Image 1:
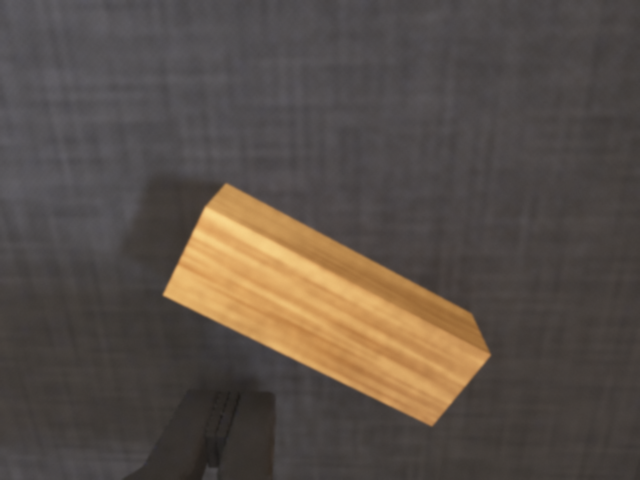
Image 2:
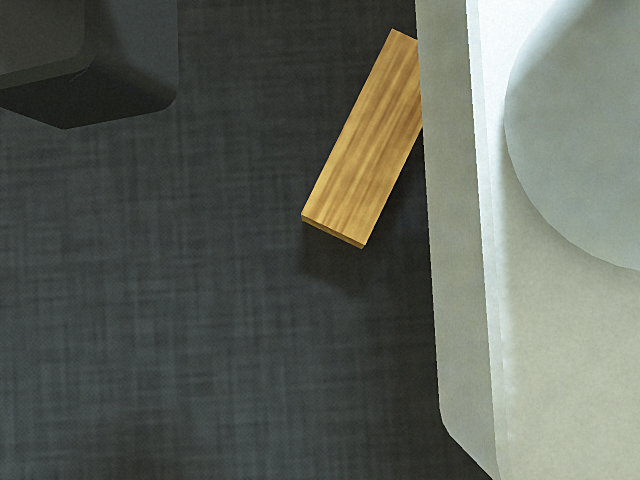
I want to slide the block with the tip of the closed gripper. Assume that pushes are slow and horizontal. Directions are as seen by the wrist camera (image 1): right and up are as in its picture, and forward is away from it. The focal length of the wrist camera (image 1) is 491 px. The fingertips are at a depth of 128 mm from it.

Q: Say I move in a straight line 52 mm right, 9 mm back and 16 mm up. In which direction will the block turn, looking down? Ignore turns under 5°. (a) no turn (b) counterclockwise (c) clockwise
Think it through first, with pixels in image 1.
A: The push goes from (231, 406) to (441, 353).
In image 1, it goes mostly right.
The center of mass is at (329, 305). Projected to the push's height, it's at (329, 298).
The push's line passes below the center of mass.
Pushing right, below the center of mass, turns it counterclockwise.
Answer: b
